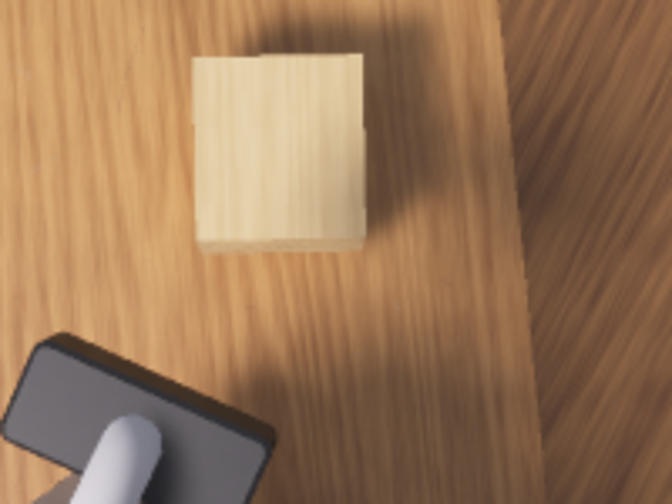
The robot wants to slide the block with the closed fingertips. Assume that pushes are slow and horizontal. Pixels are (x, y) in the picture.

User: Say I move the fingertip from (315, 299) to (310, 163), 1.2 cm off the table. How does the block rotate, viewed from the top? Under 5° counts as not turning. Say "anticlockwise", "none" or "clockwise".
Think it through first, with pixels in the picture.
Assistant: In the picture, it goes mostly up.
The center of mass is at (279, 157).
The push's line passes right of the center of mass.
Pushing up, right of the center of mass, turns it counterclockwise.
Answer: anticlockwise
